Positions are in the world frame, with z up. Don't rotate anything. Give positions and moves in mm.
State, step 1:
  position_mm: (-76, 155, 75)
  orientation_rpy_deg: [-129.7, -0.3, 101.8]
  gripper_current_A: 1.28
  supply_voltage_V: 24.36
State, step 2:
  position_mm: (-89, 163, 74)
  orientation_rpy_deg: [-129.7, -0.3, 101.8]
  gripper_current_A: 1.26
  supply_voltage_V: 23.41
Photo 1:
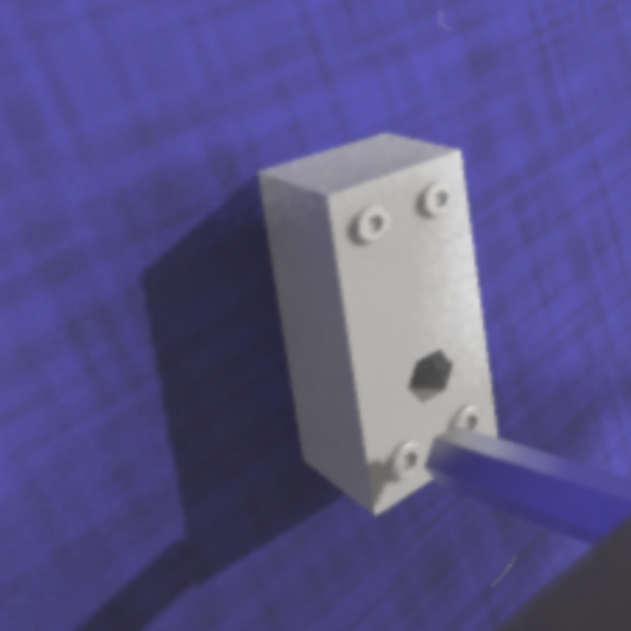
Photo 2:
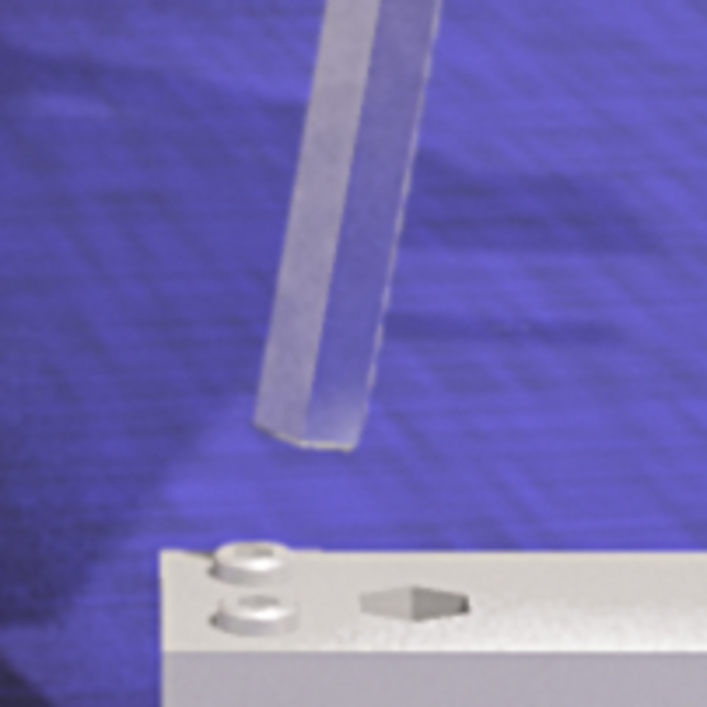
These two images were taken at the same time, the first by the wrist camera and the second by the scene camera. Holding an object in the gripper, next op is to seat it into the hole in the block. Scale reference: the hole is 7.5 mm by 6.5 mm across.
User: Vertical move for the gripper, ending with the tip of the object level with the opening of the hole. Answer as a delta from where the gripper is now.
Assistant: (0, 0, -9)
